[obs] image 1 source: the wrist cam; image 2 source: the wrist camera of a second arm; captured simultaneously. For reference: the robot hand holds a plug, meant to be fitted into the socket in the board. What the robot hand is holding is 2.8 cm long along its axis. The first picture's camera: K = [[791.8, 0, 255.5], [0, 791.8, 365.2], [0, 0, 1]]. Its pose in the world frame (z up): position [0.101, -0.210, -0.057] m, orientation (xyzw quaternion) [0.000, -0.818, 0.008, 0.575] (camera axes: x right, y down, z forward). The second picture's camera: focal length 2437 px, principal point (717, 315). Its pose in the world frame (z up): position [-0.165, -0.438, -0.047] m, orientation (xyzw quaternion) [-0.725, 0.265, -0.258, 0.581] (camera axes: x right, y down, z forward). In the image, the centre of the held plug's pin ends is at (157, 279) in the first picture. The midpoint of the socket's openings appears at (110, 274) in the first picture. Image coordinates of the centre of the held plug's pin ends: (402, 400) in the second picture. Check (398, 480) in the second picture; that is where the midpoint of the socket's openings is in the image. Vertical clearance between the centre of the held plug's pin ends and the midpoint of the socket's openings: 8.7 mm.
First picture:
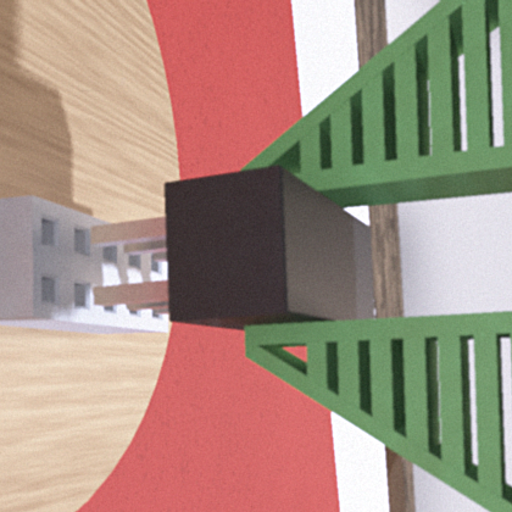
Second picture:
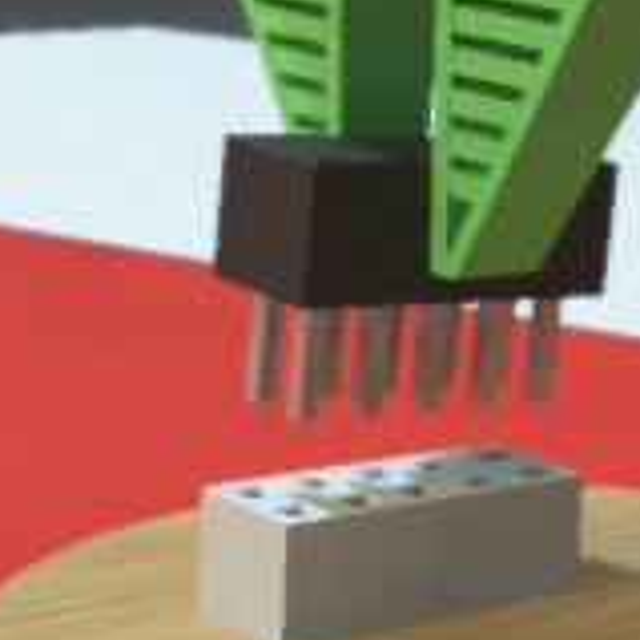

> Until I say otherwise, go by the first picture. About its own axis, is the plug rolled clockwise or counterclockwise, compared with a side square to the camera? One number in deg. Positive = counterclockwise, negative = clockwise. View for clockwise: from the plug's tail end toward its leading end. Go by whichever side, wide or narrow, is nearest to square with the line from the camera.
-9
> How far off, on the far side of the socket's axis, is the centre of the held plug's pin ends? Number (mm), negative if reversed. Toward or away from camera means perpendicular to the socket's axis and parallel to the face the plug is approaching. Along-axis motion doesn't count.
-1
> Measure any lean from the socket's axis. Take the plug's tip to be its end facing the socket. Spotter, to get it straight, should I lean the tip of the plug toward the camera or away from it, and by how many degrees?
Toward the camera, 2°
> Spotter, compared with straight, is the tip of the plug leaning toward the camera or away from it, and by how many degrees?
Away from the camera, 2°
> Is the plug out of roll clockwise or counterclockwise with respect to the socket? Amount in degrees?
0°
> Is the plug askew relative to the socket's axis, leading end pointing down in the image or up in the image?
down
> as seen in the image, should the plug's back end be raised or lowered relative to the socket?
it should be lowered.
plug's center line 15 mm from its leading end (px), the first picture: (248, 270)
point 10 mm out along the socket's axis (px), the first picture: (167, 270)
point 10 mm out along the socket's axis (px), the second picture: (402, 393)
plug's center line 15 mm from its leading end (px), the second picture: (416, 267)
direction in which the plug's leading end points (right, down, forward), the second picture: [-0.12, 0.98, 0.18]
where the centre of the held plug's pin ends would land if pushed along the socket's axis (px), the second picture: (399, 476)
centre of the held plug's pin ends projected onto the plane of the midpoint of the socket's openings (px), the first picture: (106, 282)
